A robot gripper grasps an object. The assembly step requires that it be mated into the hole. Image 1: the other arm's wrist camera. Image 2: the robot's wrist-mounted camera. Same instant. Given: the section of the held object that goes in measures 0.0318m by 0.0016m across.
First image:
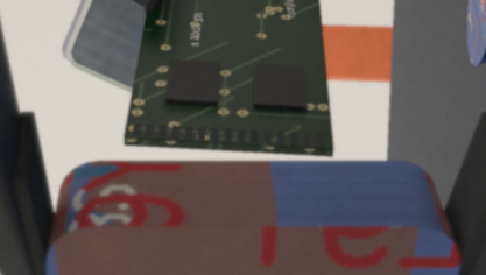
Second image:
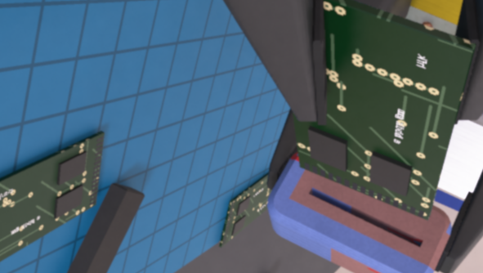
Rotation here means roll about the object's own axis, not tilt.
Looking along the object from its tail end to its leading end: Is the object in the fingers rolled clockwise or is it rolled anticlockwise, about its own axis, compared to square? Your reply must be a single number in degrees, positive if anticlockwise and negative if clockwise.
-25
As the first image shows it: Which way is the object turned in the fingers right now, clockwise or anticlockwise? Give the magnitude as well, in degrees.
anticlockwise, 25 degrees
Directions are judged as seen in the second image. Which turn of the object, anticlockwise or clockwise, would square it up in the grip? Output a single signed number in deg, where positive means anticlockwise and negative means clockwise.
25
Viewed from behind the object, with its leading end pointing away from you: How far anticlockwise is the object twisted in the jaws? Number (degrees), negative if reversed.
-25
